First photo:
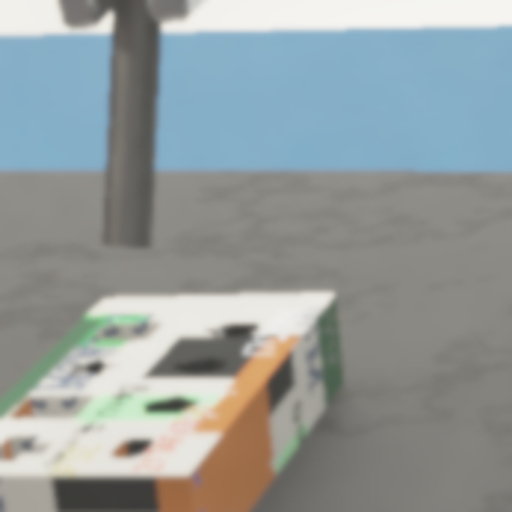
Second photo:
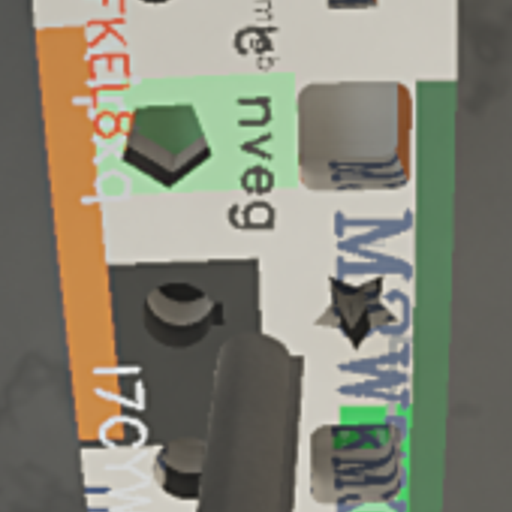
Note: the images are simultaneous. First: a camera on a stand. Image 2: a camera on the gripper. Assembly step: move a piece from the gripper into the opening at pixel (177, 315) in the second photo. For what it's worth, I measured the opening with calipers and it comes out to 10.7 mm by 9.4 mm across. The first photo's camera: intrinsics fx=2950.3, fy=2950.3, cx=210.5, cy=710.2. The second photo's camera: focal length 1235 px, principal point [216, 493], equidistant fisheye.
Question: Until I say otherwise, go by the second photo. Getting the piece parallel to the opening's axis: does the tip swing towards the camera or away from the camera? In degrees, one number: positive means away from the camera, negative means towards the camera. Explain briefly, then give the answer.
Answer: If it were straight, the piece would be seen about 25° from end-on
It's seen about 41° from end-on
Its rear end leans 41 - 25 = 16° away from the camera, so its tip points towards the camera
Final answer: 16
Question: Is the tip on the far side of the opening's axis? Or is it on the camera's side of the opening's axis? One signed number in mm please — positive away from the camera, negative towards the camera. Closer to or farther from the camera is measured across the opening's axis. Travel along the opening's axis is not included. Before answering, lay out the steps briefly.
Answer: The second photo: tip at [255, 360], opening at [177, 315]
The first photo: tip at [130, 247], opening at [204, 366]
Let g be the gap along the axis, d the offset away from the second photo's camera, and s the offset to the right in the second photo
s ≈ 9.7 mm
In the second photo it looks 3.7 mm out along the axis: 0.4 g + 0.92 d - 0.07 s = 3.7
In the first photo it looks 24.0 mm out along the axis: 0.96 g + 0.27 d + 0.12 s = 24.0
Solving: g = 25.6 mm, d = -6.4 mm
Final answer: -6.4
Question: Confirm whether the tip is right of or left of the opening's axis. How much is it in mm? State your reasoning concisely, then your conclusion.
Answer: Tip at [255, 360], opening at [177, 315]
Gap along the axis ≈ 25.7 mm
Pushed straight in, it lands at [254, 276]
Its miss has a component of 74.2 px right
Scale that way ≈ 7.67 px/mm
Offset = 74.2 / 7.67 = 9.7 mm
Final answer: 9.7 mm right
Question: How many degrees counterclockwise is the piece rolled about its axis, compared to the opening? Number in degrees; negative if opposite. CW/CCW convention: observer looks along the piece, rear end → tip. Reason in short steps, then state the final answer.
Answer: Across its tip, its midline runs from [212, 358] to [298, 362]
Matched to the opening, that would run from [212, 360] to [298, 361]
So it's rolled about 3° clockwise
Final answer: -3
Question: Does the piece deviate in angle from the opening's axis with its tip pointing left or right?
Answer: right
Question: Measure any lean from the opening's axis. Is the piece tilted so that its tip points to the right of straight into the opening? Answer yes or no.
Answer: yes
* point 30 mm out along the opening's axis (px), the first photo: [187, 216]
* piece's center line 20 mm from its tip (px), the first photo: [135, 141]
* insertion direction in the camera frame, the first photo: [0.11, 0.91, 0.40]
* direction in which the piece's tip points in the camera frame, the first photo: [-0.05, 0.98, 0.18]
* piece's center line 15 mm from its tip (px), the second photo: [244, 456]
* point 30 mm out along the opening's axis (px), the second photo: [162, 422]
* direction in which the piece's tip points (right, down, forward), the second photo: [0.09, -0.73, 0.68]
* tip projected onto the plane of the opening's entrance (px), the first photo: [146, 375]
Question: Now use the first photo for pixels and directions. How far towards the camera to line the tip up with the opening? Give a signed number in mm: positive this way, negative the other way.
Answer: -1.5
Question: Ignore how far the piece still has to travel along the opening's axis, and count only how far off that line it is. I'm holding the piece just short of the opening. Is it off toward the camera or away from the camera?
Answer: It's off toward the camera.
